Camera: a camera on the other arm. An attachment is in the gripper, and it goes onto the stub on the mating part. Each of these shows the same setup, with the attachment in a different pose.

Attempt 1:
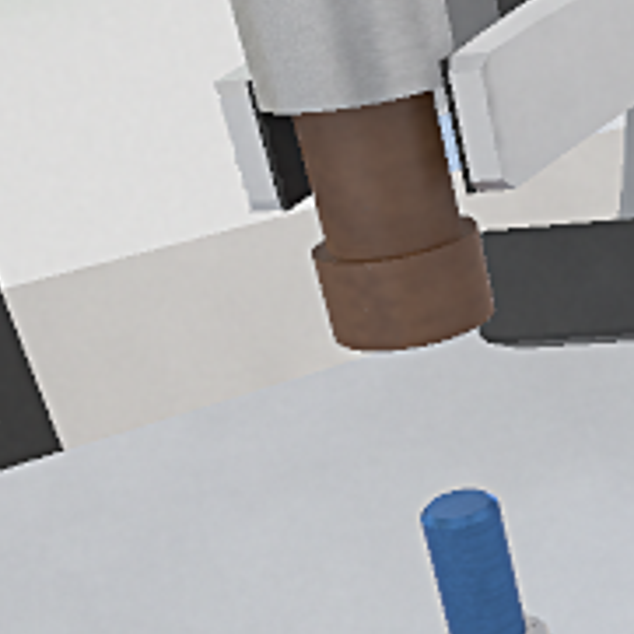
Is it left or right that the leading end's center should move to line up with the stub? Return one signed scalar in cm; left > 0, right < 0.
0.00
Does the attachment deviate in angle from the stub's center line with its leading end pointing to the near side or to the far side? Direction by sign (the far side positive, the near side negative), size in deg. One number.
0
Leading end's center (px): (415, 322)
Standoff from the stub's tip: 3.00 cm

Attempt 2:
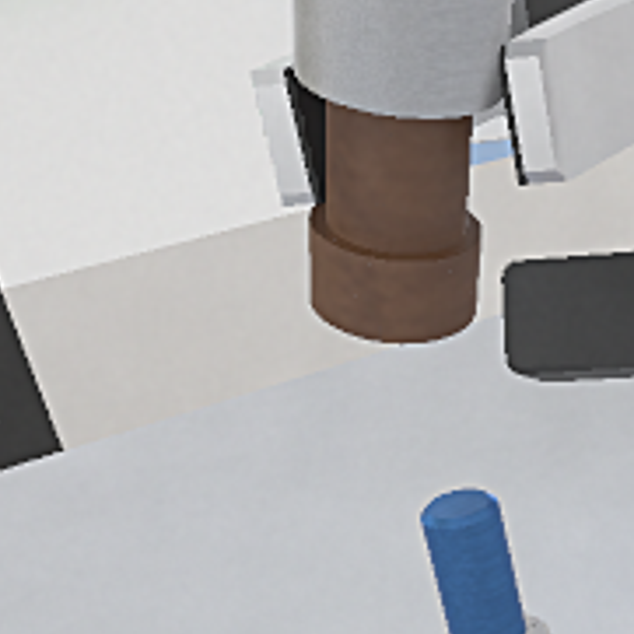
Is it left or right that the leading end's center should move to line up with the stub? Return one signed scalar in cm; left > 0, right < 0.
-0.23
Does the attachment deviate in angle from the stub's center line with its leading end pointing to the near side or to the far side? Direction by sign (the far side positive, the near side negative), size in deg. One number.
13
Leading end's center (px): (394, 303)
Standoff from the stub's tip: 3.32 cm

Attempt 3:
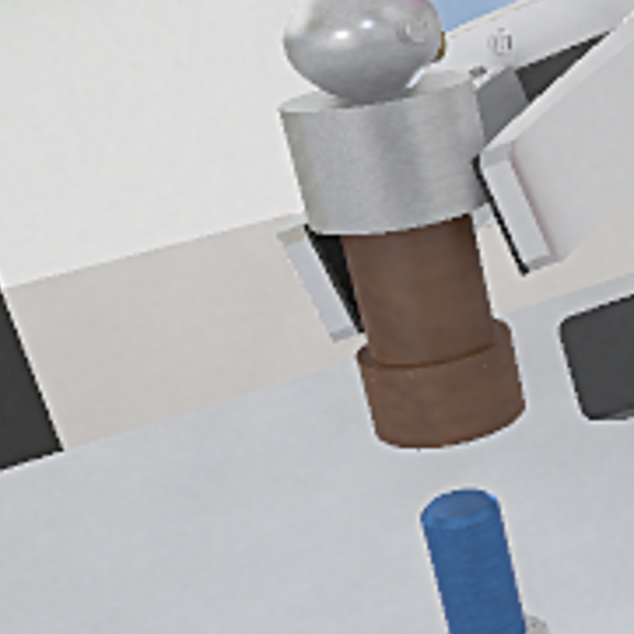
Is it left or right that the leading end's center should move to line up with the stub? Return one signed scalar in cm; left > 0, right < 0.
0.20
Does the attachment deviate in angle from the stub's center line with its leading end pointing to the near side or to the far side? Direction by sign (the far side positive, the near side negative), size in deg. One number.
-1
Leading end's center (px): (451, 419)
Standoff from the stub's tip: 1.19 cm

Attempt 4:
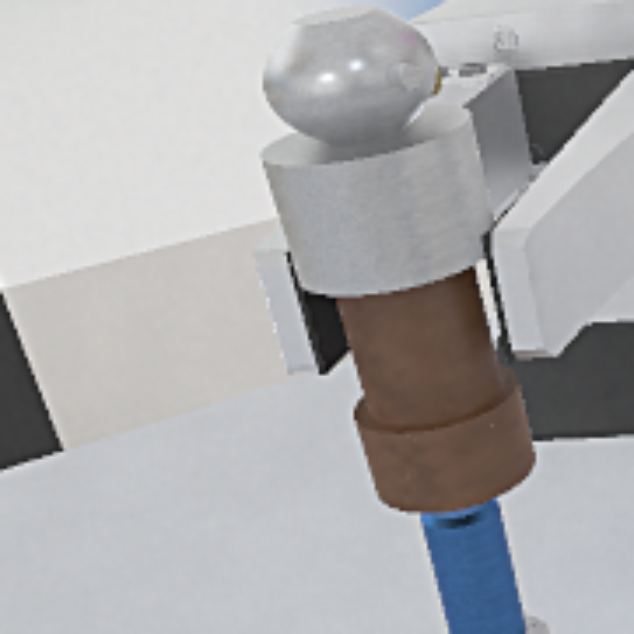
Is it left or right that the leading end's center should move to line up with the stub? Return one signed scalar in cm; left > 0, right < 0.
0.08
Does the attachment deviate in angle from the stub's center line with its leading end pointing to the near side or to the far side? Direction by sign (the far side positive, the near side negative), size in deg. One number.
2
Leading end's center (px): (456, 474)
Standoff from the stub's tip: 1.01 cm

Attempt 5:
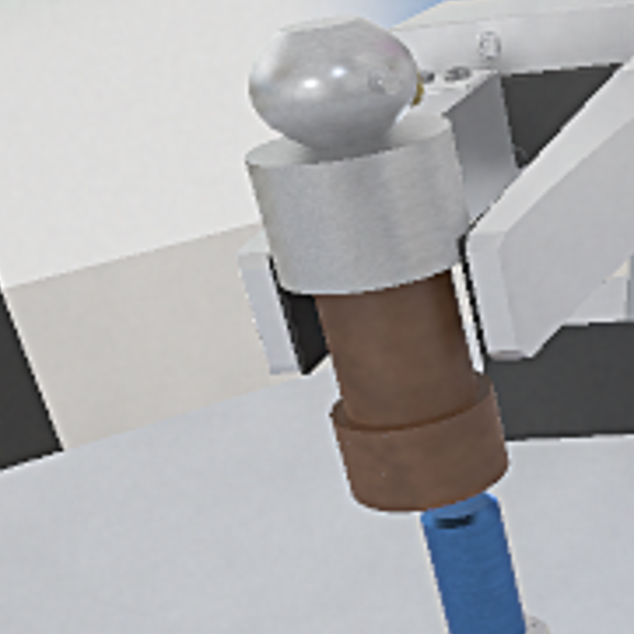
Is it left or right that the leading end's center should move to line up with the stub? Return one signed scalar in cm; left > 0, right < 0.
-0.31
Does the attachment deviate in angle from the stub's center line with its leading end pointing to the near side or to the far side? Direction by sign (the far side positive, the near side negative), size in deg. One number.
0
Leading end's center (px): (431, 477)
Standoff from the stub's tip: 0.87 cm

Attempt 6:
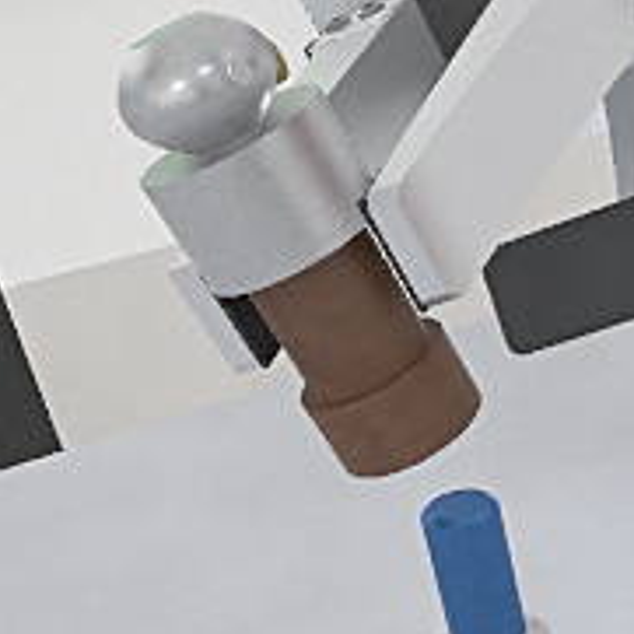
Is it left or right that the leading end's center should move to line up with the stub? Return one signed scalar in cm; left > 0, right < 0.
-0.41
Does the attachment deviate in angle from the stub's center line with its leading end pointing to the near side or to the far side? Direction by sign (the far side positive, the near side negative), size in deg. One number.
3
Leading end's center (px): (413, 431)
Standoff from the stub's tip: 1.30 cm
